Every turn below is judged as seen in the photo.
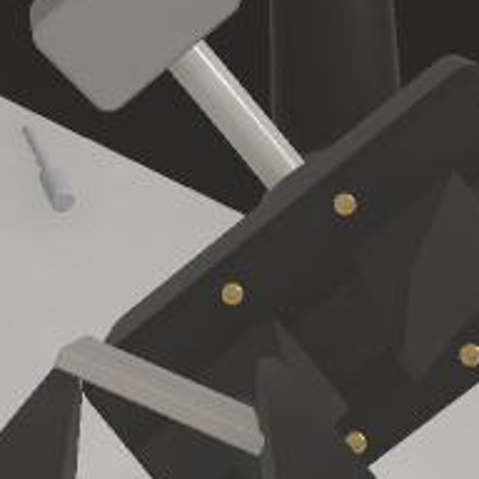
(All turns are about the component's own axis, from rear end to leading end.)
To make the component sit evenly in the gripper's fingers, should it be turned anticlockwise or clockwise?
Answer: anticlockwise
